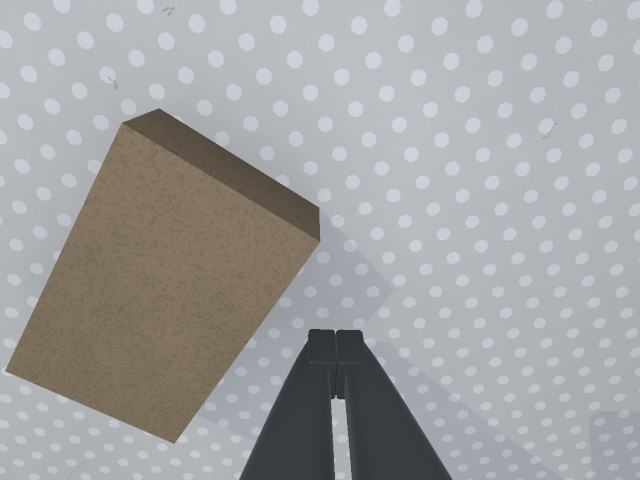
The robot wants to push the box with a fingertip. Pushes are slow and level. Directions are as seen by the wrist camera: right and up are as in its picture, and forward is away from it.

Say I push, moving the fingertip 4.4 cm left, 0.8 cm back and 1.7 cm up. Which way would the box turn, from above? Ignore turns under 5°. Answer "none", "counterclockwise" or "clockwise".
none

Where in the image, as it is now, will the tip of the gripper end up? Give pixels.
(200, 300)

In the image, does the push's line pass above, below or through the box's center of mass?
Through it
